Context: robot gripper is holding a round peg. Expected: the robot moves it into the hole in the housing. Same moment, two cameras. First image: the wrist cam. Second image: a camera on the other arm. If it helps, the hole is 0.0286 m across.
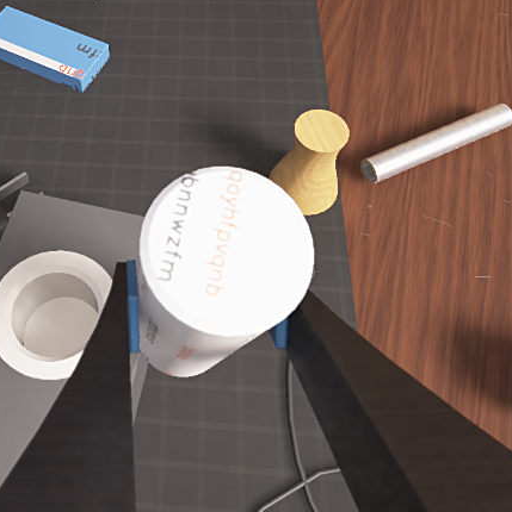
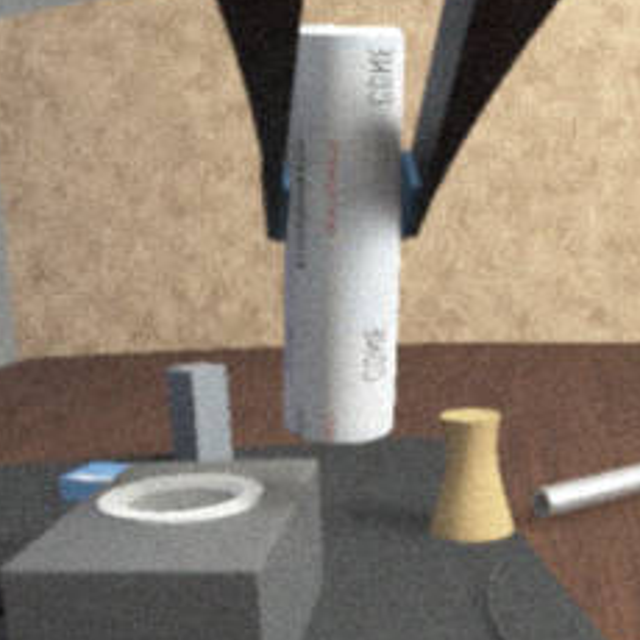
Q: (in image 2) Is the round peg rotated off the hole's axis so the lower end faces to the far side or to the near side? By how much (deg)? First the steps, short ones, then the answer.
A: If it were straight, the round peg would be seen about 78° from end-on
It's seen about 67° from end-on
Its top leans 78 - 67 = 11° to the near side, so its lower end points to the far side
Final answer: 11 deg to the far side

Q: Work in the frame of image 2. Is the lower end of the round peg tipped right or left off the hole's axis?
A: left

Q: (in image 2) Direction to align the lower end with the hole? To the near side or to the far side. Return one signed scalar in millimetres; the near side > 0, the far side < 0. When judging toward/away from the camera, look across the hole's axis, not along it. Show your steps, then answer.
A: Image 2: lower end at [337, 426], hole at [180, 494]
Image 1: lower end at [180, 328], hole at [53, 311]
Let g be the gap along the axis, d the offset away from image 2's camera, and s the offset to the right in image 2
s ≈ 40.5 mm
In image 2 it looks 13.0 mm out along the axis: 0.97 g + 0.26 d - 0.02 s = 13.0
In image 1 it looks -18.9 mm out along the axis: 0.38 g + 0.82 d - 0.43 s = -18.9
Solving: g = 16.8 mm, d = -9.6 mm
Final answer: -9.6

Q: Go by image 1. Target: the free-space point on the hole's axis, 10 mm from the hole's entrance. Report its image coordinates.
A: [49, 299]

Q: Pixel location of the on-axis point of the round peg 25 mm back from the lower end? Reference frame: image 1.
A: [188, 315]

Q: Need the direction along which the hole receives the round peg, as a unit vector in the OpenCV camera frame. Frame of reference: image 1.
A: [0.05, 0.56, 0.83]

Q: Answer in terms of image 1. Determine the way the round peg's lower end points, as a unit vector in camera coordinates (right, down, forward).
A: [0.01, 0.39, 0.92]

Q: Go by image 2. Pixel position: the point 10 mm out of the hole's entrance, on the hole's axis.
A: [176, 456]

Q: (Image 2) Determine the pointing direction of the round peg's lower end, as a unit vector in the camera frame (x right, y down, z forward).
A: [0.02, 0.88, 0.47]

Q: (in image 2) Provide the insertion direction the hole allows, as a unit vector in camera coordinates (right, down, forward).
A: [0.08, 0.95, 0.29]

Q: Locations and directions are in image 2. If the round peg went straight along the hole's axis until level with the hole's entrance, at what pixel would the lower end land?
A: [341, 493]

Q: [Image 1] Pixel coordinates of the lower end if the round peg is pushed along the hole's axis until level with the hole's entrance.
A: [179, 347]

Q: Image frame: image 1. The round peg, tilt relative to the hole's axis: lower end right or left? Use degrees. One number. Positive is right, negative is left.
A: 0

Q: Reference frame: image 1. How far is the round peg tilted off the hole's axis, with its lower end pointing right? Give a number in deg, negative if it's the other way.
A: 0

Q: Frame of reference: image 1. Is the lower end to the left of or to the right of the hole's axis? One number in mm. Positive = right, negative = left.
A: +36.8

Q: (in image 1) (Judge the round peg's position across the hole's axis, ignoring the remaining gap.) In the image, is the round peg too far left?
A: No

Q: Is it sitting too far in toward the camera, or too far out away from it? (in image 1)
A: Too far in toward the camera

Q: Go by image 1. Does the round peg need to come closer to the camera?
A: No.
